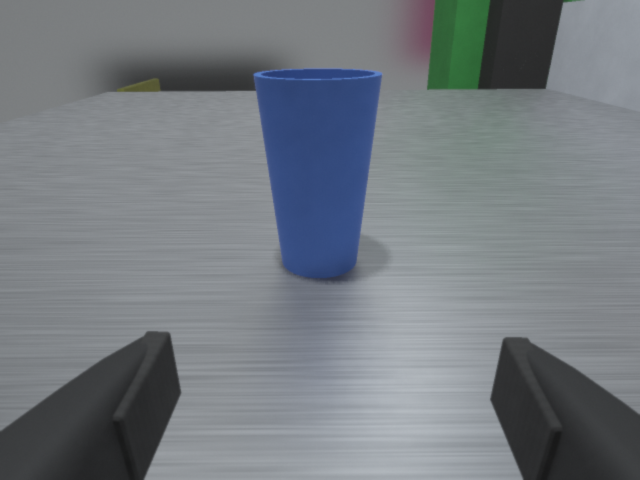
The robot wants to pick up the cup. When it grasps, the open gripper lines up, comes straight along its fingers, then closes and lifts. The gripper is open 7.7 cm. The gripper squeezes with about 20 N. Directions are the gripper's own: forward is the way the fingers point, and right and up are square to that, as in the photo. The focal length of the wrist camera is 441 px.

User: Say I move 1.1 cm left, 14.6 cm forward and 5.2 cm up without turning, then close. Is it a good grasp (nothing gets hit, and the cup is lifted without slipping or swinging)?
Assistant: Yes

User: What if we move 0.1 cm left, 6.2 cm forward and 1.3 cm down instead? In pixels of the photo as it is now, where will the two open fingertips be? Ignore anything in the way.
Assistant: (231, 279) and (433, 282)

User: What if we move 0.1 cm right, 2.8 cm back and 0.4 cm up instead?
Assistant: (130, 449) and (556, 460)

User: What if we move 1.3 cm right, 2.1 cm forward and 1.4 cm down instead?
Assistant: (249, 353) and (509, 358)

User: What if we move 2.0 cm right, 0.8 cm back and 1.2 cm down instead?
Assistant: (258, 428) and (586, 435)
